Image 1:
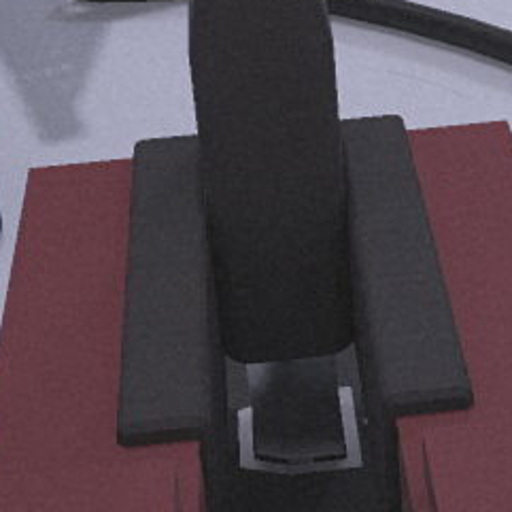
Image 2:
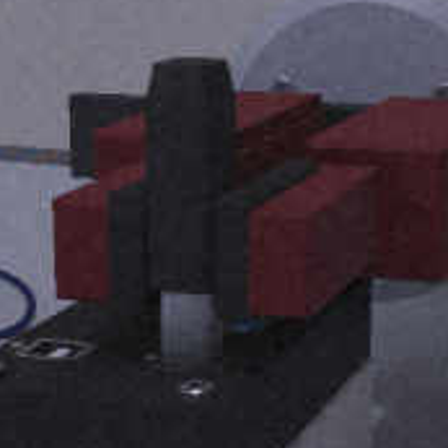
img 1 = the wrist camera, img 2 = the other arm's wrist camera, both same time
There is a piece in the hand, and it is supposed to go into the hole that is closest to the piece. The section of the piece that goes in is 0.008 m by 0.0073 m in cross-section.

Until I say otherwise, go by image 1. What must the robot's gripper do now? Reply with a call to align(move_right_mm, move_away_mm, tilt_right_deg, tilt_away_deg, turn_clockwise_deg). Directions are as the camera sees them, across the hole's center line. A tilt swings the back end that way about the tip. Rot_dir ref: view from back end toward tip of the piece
align(0.0, -0.1, 0, 0, 0)
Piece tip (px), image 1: [297, 430]
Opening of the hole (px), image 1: [298, 432]
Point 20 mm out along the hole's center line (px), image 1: [278, 233]
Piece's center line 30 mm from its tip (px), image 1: [268, 122]
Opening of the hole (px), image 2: [194, 361]
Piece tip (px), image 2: [194, 360]
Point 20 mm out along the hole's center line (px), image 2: [193, 232]
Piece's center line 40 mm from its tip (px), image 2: [191, 94]
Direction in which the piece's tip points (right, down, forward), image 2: [0.00, 0.96, 0.29]
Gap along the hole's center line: 0.2 mm
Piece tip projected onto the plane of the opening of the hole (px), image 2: [194, 361]
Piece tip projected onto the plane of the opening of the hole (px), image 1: [297, 431]
